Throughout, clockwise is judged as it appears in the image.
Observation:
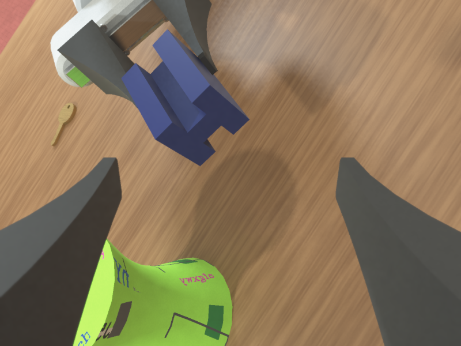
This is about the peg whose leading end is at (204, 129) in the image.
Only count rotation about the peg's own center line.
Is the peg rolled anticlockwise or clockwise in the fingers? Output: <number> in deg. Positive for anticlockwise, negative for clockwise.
7.1
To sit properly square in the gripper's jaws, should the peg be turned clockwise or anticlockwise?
Clockwise
